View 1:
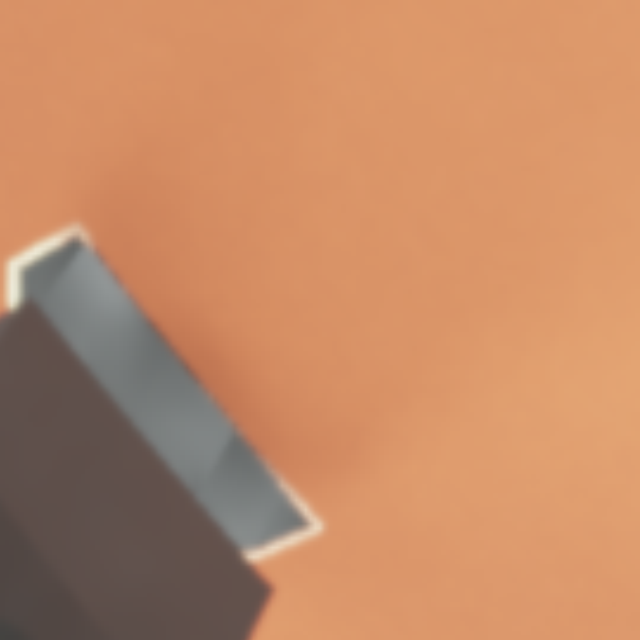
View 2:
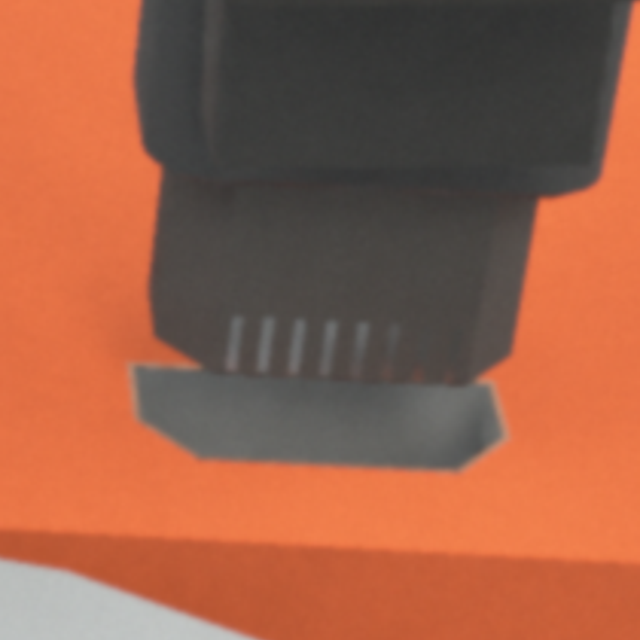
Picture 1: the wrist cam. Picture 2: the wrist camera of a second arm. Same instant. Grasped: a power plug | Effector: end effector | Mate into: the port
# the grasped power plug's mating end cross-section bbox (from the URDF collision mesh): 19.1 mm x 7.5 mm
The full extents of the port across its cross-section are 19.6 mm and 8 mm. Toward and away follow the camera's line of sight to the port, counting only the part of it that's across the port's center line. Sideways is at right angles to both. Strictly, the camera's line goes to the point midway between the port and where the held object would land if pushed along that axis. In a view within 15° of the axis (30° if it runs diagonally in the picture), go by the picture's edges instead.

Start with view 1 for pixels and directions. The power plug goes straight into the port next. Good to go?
Yes. It's lined up and straight, so slide it straight in.
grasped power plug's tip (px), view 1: (107, 469)
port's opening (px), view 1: (145, 409)
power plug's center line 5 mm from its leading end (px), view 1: (68, 530)
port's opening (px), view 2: (319, 419)
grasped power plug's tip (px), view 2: (329, 341)
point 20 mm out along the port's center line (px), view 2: (363, 109)
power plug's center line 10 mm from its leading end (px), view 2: (352, 187)
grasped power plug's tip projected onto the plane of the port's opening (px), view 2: (318, 419)
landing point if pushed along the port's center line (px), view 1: (145, 409)
